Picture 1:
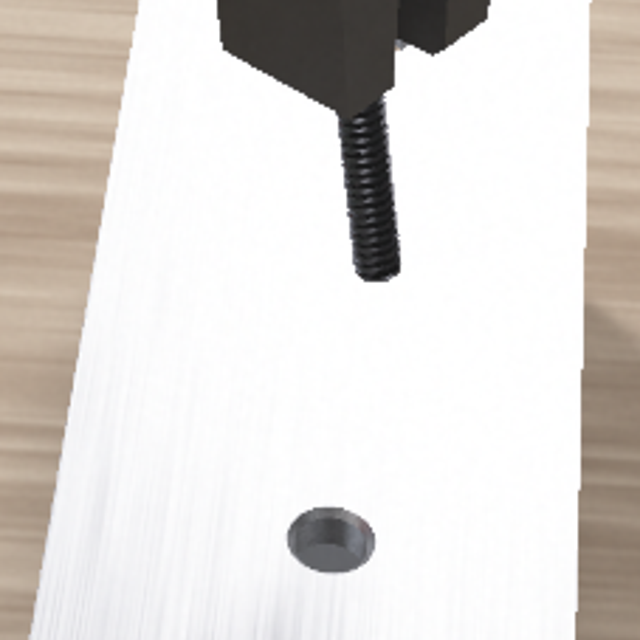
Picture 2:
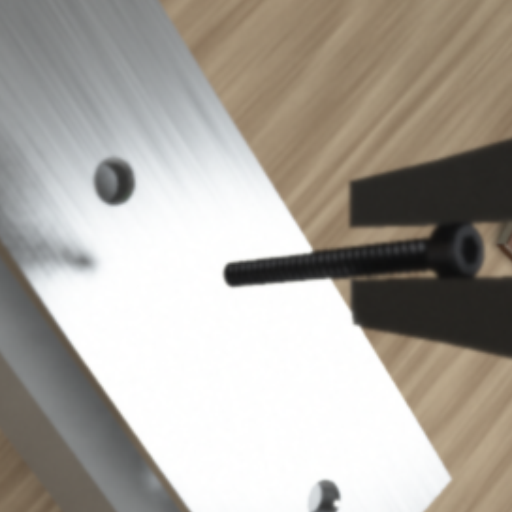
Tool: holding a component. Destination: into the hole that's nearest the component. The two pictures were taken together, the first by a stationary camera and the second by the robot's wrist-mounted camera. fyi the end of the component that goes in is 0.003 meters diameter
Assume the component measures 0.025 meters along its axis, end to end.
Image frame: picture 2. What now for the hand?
Tilt the component's tail end 4° toward the bottom of the picture and 9° to the near side, pivoting on its tip. Shift the component 10.4 mm toward the top of the picture and 5.6 mm to the near side. Then guide it straight in.
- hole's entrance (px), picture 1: (331, 539)
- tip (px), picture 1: (378, 268)
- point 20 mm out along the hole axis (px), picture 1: (357, 298)
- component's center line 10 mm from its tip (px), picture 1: (364, 139)
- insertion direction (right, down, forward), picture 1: [-0.07, 0.76, 0.65]
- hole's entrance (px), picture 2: (114, 181)
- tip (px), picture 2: (230, 274)
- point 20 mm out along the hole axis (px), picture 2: (238, 163)
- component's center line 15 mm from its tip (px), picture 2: (361, 261)
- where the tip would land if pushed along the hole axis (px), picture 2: (164, 275)
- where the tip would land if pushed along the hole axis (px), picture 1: (363, 397)
